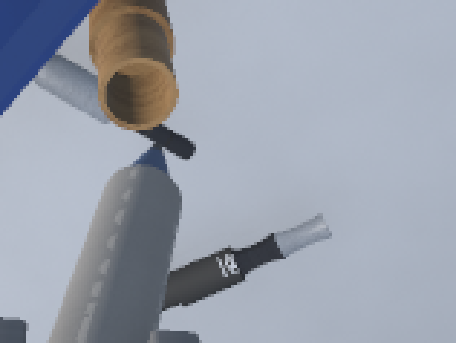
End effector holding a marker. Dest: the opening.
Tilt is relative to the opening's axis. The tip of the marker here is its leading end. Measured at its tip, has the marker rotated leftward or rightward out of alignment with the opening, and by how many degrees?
Rightward, 10.4°
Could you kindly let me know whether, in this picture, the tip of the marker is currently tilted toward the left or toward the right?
The tip is tilted toward the right.
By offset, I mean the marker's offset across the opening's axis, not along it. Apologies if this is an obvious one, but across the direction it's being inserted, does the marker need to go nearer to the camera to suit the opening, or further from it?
nearer
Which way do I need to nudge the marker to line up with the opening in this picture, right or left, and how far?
Left, 3 mm
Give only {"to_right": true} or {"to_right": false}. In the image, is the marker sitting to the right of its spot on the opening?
{"to_right": true}
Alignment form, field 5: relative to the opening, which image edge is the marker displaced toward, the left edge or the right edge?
Right edge
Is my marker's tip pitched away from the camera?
Yes.
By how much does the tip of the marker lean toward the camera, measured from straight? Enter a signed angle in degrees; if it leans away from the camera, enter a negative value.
-3.6°
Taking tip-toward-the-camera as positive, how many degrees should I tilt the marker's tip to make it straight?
3.6 degrees
